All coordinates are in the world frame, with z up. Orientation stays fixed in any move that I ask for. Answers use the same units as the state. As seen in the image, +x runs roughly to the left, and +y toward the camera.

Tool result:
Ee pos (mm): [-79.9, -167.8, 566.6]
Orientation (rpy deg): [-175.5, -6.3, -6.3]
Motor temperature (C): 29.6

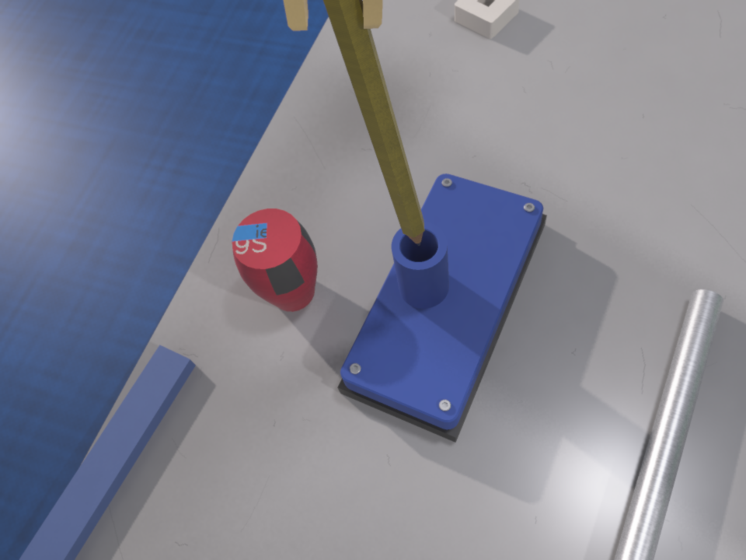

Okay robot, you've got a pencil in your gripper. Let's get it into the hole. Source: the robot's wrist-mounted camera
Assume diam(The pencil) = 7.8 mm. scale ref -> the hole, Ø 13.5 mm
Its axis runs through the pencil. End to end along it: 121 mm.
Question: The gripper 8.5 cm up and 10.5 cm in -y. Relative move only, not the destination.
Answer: [0.0, -105.0, 85.0]
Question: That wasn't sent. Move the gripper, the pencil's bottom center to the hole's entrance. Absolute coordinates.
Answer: [-80.5, -177.1, 550.7]
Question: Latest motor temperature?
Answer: 29.6 C
